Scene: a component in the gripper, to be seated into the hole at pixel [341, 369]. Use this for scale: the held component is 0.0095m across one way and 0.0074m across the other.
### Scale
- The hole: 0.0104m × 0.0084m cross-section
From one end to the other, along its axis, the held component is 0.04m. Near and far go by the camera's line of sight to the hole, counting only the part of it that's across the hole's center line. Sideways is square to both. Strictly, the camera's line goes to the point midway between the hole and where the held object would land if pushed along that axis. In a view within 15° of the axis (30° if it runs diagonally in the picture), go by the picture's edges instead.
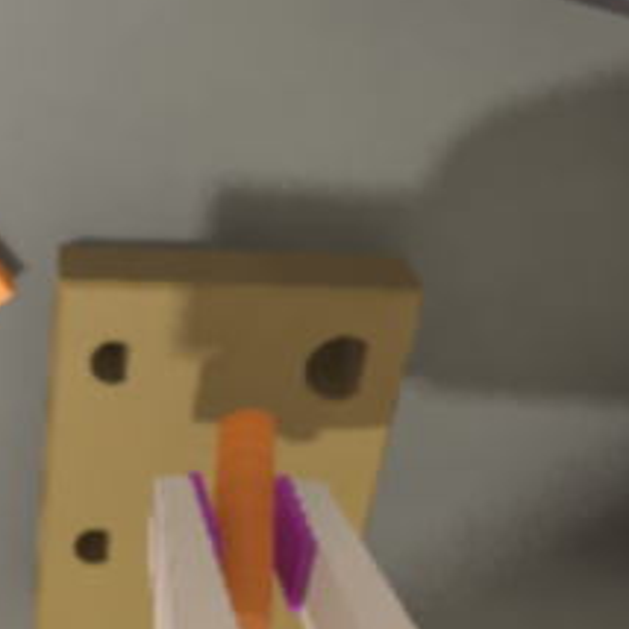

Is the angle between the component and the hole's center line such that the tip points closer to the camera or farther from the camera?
closer
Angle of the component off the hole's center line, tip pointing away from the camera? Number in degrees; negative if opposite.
-5
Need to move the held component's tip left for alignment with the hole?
no
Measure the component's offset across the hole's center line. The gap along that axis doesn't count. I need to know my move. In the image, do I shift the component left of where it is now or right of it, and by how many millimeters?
Right of it, 15 mm
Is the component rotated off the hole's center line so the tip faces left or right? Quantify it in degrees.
right, 11°
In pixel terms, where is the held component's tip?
(250, 435)
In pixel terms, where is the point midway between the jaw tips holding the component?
(232, 504)
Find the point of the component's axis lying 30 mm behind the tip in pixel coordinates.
(245, 583)
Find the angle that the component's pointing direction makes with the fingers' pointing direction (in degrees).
14°
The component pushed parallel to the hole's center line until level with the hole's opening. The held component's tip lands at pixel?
(241, 403)
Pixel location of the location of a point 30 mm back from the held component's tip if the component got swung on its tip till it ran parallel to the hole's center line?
(286, 557)
